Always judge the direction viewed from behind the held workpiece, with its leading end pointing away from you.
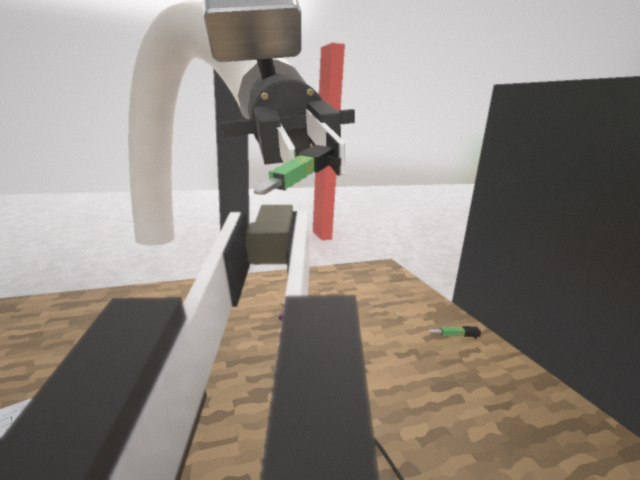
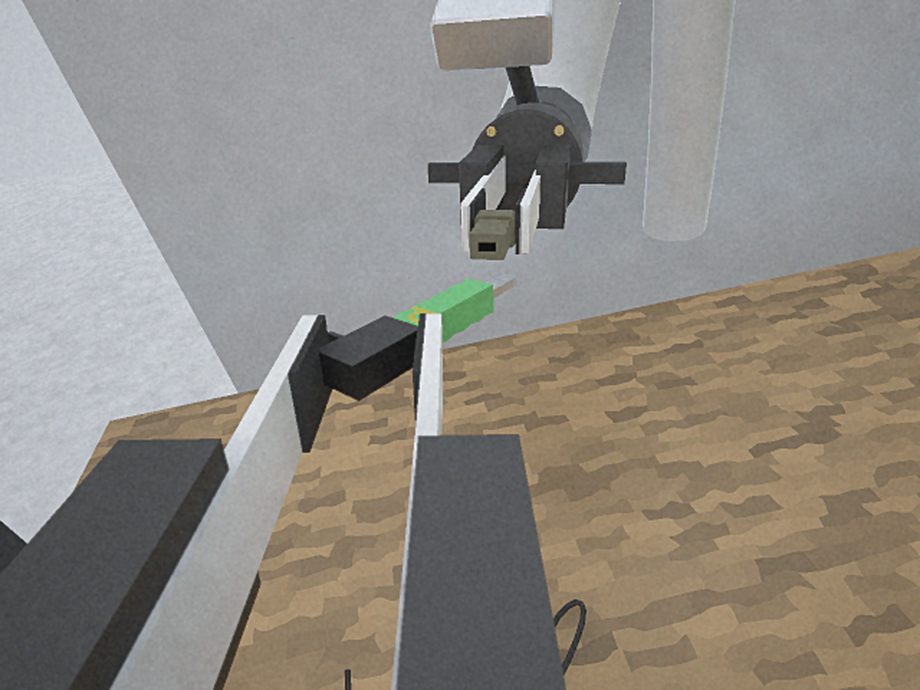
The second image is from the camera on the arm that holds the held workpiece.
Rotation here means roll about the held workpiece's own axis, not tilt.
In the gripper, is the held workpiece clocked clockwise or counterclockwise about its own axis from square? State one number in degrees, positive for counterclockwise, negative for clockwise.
4
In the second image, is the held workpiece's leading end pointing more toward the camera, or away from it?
Away
